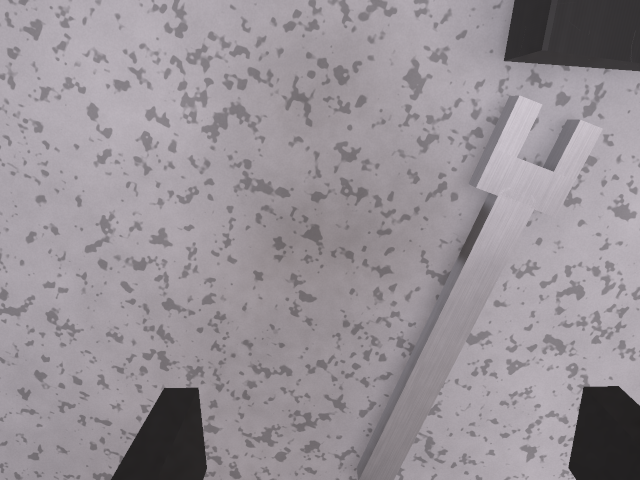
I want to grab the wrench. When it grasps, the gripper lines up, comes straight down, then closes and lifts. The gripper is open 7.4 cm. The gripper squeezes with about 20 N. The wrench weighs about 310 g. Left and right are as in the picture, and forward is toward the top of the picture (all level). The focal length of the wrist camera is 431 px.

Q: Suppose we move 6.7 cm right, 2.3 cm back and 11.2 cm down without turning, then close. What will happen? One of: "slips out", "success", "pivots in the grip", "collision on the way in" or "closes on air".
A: success

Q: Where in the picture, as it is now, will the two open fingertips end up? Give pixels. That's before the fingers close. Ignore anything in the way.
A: (415, 301) and (576, 300)

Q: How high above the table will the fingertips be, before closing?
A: 0.7 cm

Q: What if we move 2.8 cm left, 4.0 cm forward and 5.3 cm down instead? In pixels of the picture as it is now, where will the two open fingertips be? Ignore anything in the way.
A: (145, 184) and (398, 182)

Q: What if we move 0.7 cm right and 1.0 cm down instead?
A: (246, 395) and (579, 394)

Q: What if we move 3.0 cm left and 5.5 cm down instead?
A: (156, 308) and (385, 306)

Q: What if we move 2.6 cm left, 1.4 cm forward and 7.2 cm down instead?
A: (180, 249) and (391, 248)
